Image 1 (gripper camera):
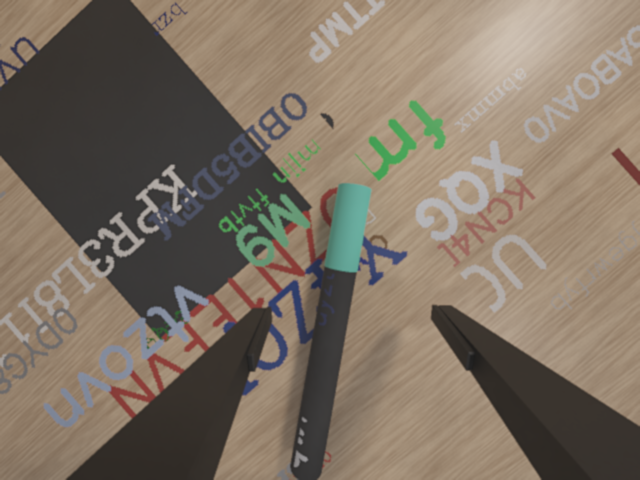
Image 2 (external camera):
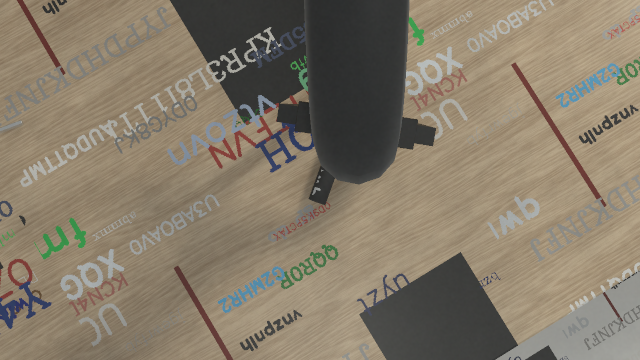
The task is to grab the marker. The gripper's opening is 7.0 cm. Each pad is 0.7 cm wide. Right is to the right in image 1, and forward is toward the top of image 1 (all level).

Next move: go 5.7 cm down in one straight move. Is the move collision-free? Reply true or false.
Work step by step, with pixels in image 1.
Path of the gripper's tip: [350, 312] to [343, 287]
Height above the table: 2.0 cm to -3.7 cm
After 1.9 cm, a finger hits the table at [419, 306].
Answer: false
